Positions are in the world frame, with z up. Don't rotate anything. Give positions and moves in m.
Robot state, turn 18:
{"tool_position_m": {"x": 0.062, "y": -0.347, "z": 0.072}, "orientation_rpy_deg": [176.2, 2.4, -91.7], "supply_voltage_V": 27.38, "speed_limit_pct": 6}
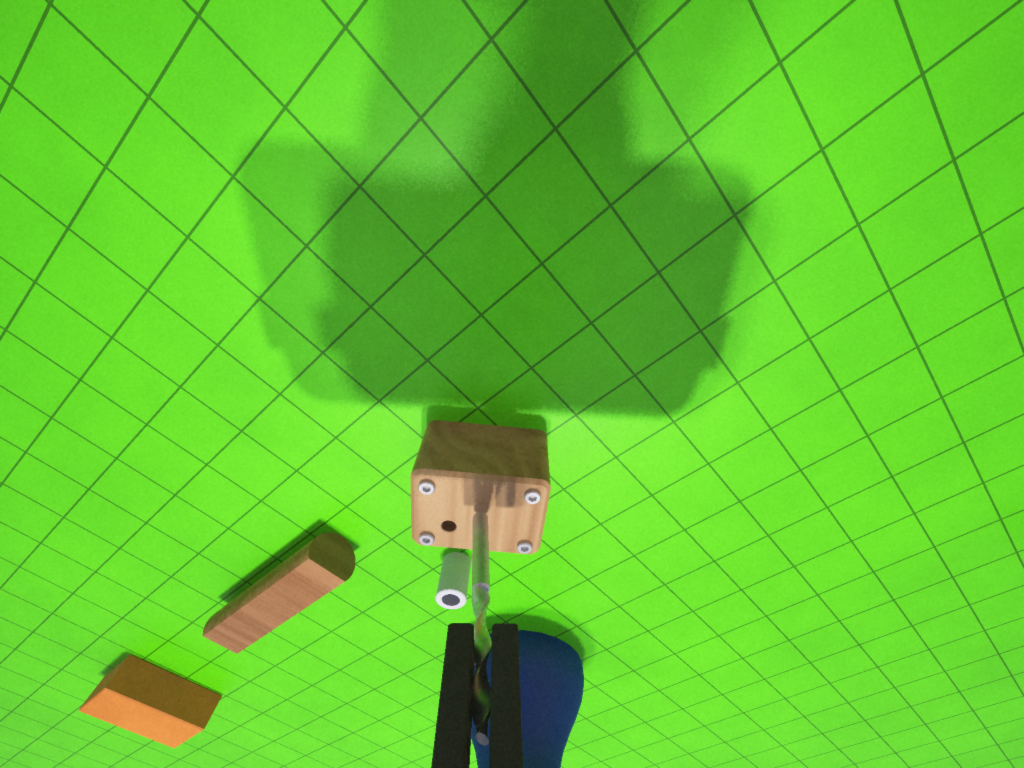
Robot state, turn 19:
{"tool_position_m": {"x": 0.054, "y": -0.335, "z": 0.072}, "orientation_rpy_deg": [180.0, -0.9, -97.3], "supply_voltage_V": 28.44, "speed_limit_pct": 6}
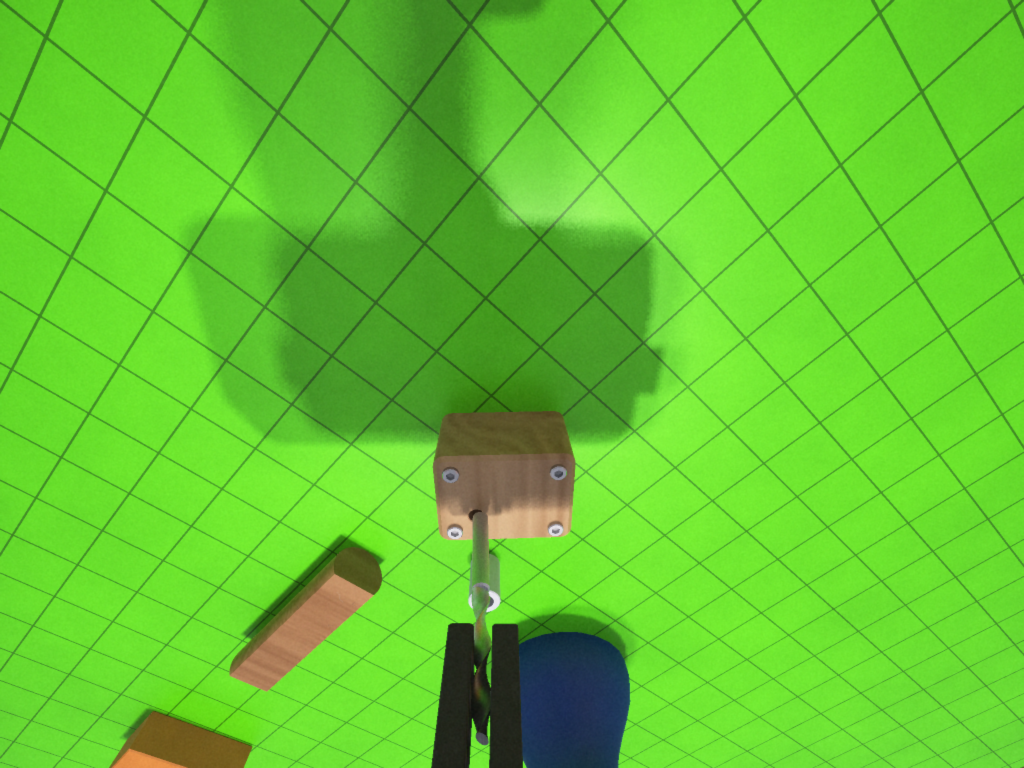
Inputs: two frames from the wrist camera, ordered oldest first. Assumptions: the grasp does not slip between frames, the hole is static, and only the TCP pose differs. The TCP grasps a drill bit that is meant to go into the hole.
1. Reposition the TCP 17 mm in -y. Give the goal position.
{"x": 0.054, "y": -0.352, "z": 0.072}
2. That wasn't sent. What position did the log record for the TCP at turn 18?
{"x": 0.062, "y": -0.347, "z": 0.072}
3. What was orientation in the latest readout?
[180.0, -0.9, -97.3]
